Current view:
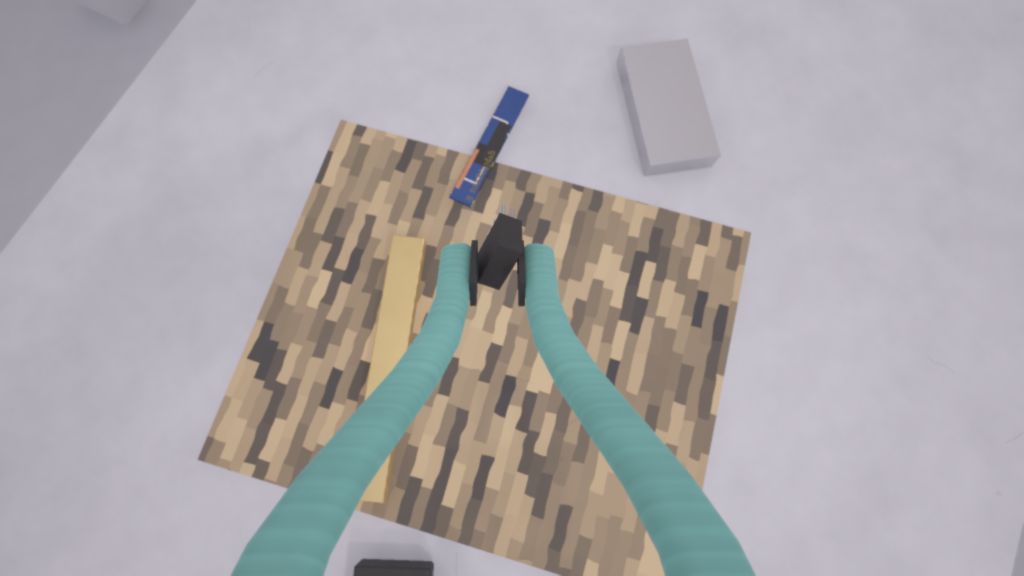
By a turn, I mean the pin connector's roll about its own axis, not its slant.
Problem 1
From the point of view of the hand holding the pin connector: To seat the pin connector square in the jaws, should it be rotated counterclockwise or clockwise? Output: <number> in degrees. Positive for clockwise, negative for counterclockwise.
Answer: -24

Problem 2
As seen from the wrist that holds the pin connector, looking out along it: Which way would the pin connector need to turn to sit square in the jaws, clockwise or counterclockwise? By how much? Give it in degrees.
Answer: 24° counterclockwise

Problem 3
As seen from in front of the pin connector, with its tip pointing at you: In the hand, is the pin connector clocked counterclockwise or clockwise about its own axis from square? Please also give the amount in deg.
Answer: 24° counterclockwise

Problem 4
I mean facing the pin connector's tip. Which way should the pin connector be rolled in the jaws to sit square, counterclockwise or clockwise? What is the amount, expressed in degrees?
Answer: 24° clockwise
